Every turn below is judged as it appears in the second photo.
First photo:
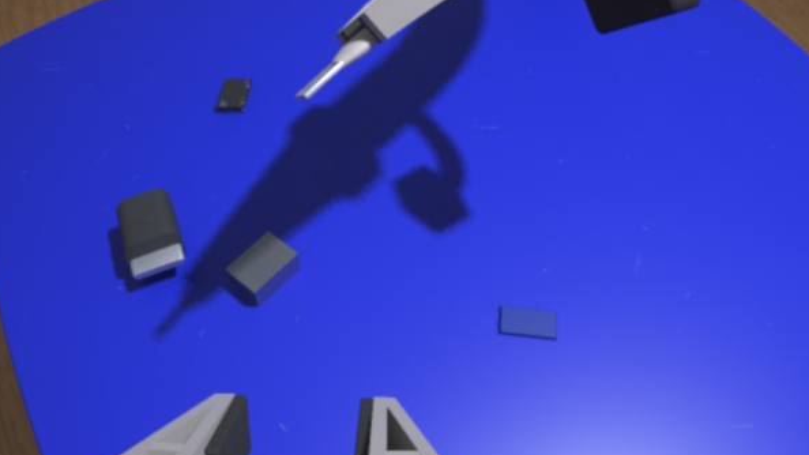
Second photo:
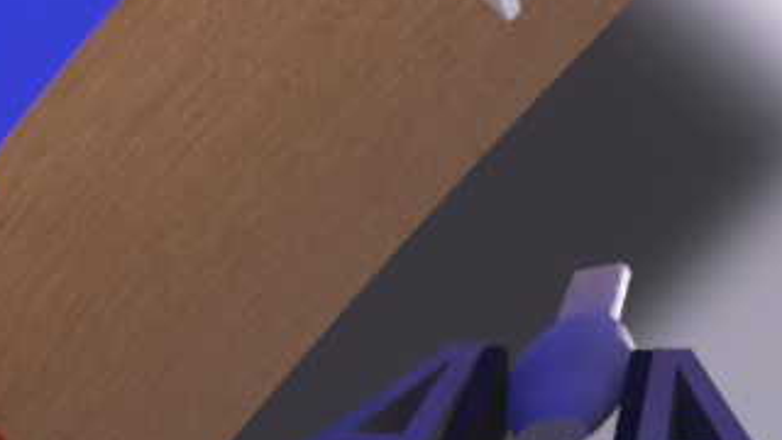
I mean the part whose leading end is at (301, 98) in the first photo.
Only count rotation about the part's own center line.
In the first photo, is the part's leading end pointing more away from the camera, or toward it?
Toward

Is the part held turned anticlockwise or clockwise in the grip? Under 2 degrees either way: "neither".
Anticlockwise

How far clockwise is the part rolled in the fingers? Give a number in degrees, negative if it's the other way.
-12
